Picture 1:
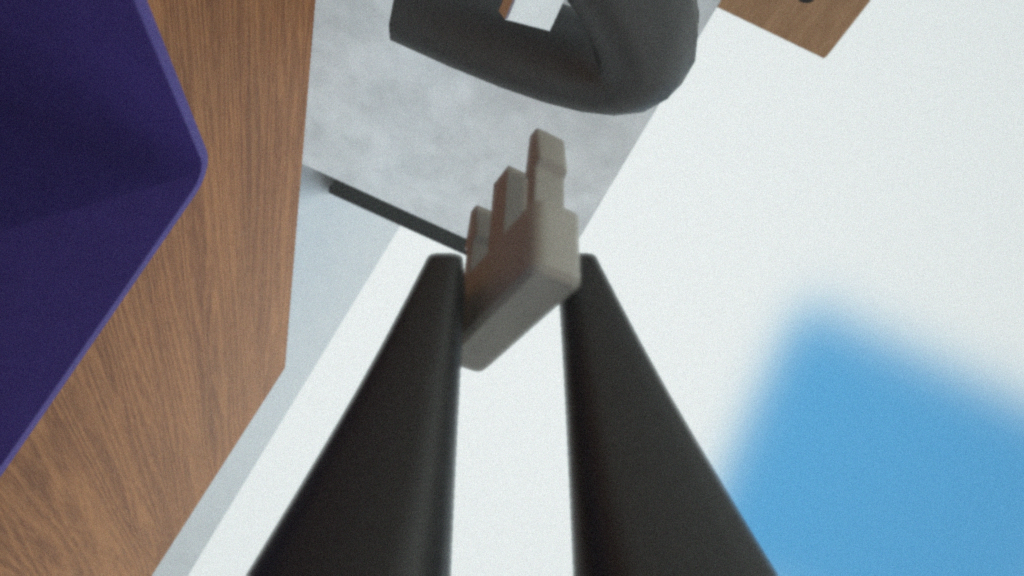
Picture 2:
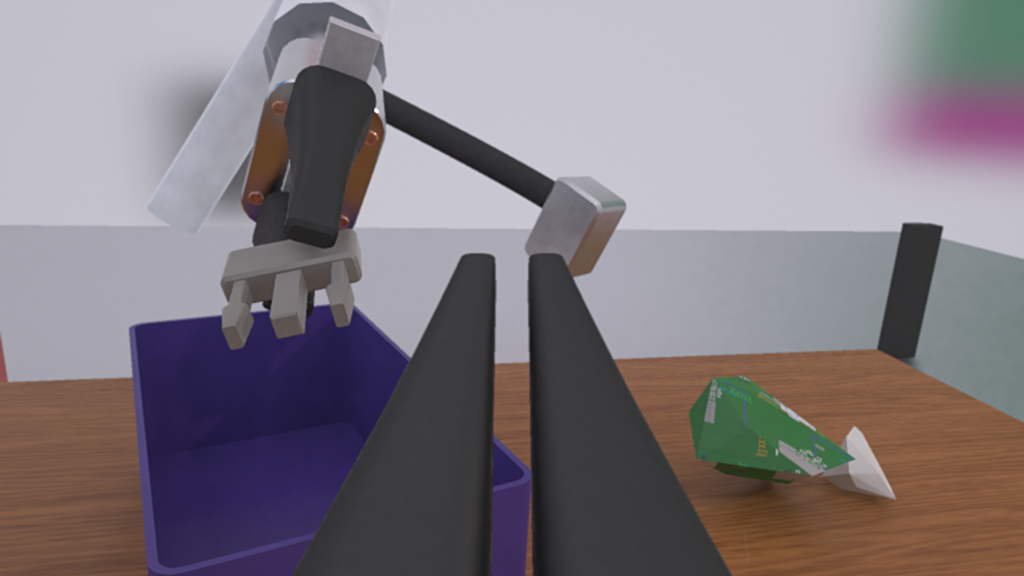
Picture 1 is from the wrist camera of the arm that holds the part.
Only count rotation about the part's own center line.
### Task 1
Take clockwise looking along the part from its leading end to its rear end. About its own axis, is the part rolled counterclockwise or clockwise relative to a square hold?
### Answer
counterclockwise
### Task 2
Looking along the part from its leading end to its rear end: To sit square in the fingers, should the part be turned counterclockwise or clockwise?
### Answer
clockwise
